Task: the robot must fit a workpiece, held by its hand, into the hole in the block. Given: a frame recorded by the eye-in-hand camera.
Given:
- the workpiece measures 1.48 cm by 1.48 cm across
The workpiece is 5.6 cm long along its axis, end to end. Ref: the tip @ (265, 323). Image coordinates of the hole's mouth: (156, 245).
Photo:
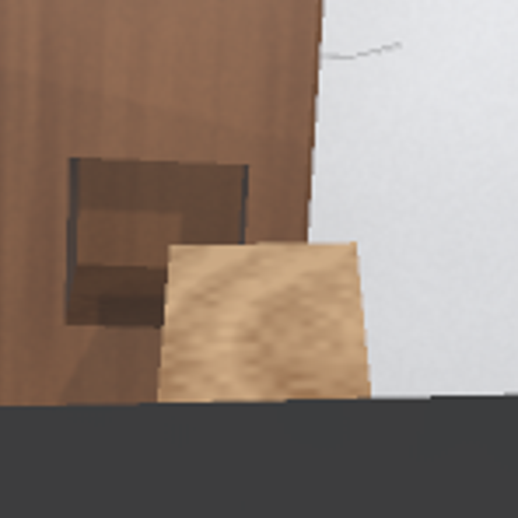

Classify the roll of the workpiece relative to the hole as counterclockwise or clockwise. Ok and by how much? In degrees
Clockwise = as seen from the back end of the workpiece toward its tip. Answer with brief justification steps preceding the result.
Across its tip, its midline runs from (174, 325) to (355, 321)
Matched to the hole, that would run from (174, 319) to (355, 327)
So it's rolled about 4° counterclockwise
Answer: 4° counterclockwise
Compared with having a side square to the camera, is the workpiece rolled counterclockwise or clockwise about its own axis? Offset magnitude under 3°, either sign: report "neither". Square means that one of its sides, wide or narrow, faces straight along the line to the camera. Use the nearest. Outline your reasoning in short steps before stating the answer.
Across its tip, its midline runs from (174, 325) to (355, 321)
Square to the camera, that would run from (173, 324) to (355, 321)
So it's rolled about 1° counterclockwise
Answer: neither
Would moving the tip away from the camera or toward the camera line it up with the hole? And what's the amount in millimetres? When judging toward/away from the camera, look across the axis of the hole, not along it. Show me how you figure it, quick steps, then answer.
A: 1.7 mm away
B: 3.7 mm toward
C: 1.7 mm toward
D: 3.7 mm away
Tip at (265, 323), hole at (156, 245)
Gap along the axis ≈ 8.8 mm
Pushed straight in, it lands at (262, 285)
Its miss has a component of 40.7 px away from the camera
Scale that way ≈ 11.01 px/mm
Offset = 40.7 / 11.01 = 3.7 mm
Answer: B
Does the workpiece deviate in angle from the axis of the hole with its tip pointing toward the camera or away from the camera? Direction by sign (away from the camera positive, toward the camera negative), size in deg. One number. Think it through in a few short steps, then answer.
Tip at (265, 323)
10 mm back along its center line: (265, 392)
If it were straight, that would be at (269, 371)
The difference has a component of 21.9 px away from the camera
At about 12.06 px/mm, that's 21.9 / 12.06 = 1.8 mm
Its back end leans asin(1.8 / 10) = 10° that way, so its tip points toward the camera
Answer: -10
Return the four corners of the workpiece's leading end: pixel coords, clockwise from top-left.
(170, 245), (356, 242), (355, 396), (177, 400)
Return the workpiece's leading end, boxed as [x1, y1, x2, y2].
[170, 242, 356, 400]
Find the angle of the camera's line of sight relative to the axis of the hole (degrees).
19
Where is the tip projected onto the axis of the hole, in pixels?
(153, 281)
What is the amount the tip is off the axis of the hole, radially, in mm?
9.8
